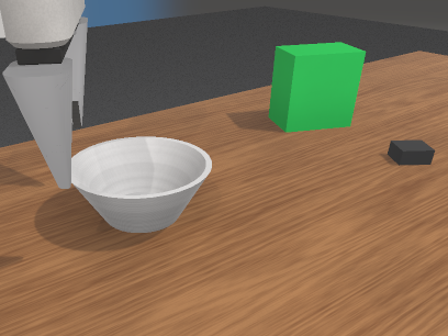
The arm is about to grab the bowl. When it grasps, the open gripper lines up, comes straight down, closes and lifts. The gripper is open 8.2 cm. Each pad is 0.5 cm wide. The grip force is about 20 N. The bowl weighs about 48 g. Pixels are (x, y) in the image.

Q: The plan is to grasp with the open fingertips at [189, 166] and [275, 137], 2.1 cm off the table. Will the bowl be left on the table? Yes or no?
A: Yes
